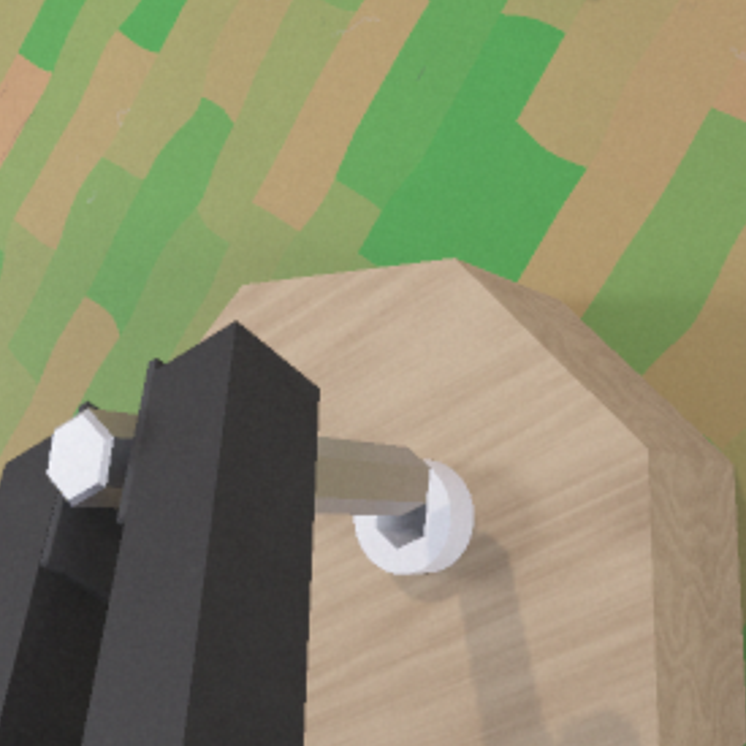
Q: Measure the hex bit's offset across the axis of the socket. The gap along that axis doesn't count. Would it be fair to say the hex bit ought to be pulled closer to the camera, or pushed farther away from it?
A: pushed

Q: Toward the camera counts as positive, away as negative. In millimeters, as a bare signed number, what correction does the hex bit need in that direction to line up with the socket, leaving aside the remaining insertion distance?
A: -6.0

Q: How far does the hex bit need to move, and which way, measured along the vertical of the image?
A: 4.0 mm toward the bottom

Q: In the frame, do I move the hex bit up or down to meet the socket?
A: down

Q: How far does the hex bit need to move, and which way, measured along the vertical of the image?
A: 4.0 mm toward the bottom
